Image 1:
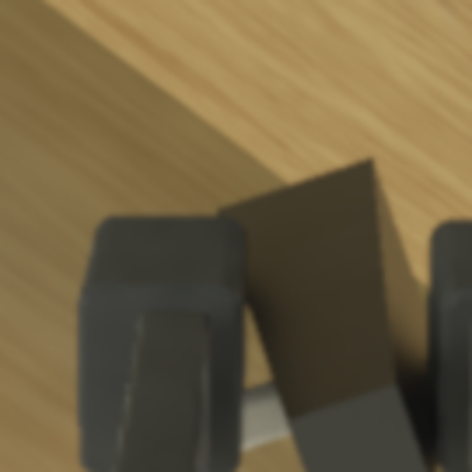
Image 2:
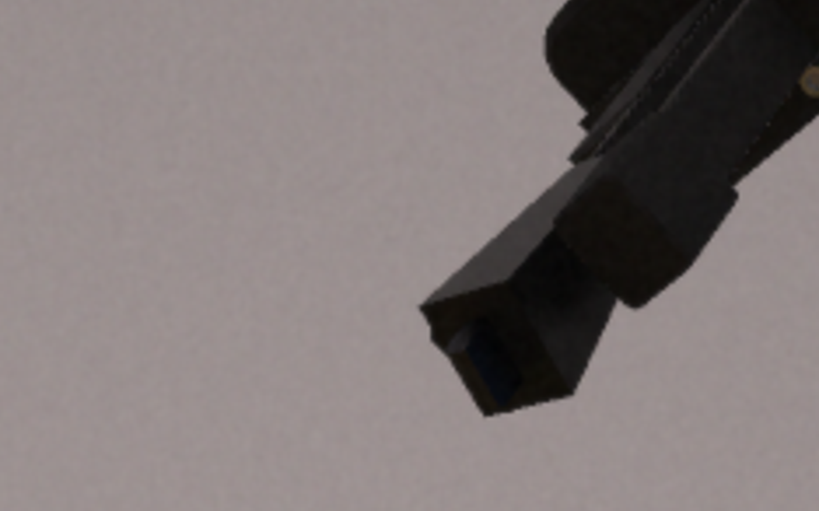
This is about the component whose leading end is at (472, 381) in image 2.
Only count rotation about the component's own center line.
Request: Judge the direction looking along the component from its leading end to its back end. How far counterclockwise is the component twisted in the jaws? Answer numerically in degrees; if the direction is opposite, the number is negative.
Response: -19.4
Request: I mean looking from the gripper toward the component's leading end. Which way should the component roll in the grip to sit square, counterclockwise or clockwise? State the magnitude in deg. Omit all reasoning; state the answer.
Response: clockwise, 19.4 degrees
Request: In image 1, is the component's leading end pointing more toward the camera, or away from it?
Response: away
